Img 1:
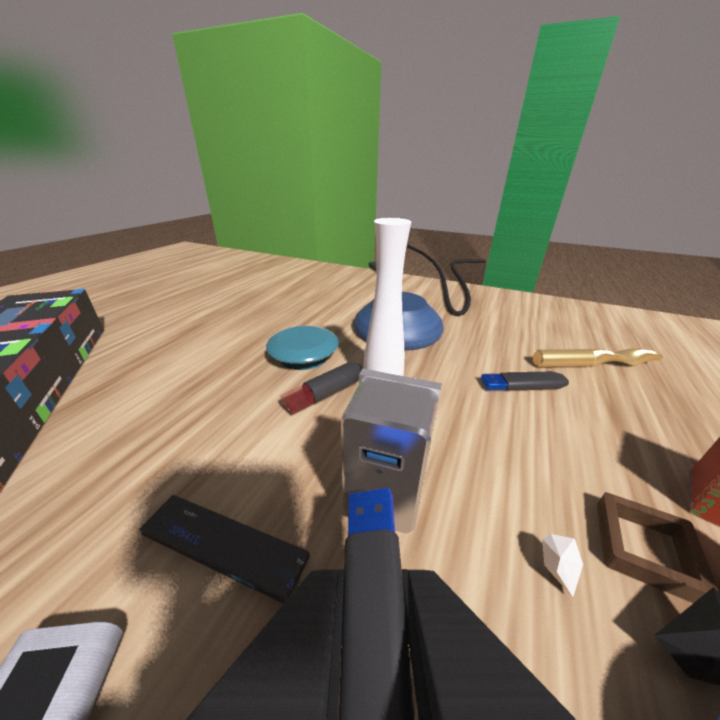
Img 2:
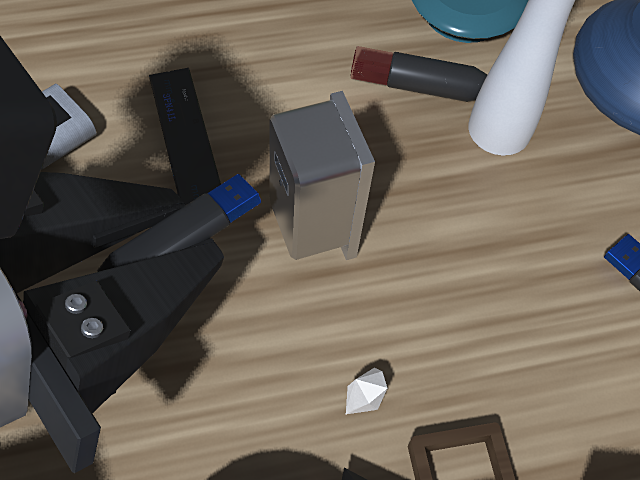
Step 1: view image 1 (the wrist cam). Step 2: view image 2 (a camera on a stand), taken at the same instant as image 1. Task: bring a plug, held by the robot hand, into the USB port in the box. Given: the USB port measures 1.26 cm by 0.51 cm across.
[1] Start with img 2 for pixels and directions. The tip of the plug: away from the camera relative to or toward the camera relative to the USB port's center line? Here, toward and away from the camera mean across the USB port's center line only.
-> Away
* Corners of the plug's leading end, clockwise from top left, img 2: [238, 172], [258, 193], [262, 202], [242, 182]
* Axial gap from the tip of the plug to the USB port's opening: 10.1 mm
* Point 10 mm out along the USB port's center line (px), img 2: [250, 181]
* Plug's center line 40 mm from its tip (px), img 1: [376, 689]
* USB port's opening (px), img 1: [381, 458]
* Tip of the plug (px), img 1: [370, 494]
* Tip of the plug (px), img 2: [250, 187]
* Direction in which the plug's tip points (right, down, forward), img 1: [0.00, -0.61, 0.79]
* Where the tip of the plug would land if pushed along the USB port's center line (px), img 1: [379, 467]
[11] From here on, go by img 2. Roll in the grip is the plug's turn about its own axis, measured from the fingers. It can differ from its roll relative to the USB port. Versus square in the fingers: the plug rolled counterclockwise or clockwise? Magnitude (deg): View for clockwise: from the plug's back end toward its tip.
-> Counterclockwise, 16°
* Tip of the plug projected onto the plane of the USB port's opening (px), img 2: [280, 179]
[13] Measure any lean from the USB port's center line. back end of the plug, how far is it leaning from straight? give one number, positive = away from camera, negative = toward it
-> -5°
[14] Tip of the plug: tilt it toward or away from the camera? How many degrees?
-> Toward, 5°
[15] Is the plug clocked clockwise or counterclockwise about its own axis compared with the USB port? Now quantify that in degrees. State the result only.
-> Counterclockwise, 16°
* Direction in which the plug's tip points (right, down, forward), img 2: [0.80, -0.54, 0.26]
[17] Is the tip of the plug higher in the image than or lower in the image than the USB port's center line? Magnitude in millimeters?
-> Lower, 1.8 mm
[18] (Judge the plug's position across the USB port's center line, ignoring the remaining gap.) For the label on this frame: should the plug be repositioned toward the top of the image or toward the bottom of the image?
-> Top
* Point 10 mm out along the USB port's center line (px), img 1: [372, 485]
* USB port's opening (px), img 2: [281, 173]
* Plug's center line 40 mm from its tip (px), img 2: [140, 258]
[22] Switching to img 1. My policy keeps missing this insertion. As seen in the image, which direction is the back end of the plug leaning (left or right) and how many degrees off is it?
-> Right, 18 degrees
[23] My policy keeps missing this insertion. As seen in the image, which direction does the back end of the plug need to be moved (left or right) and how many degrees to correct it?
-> Left, 18 degrees
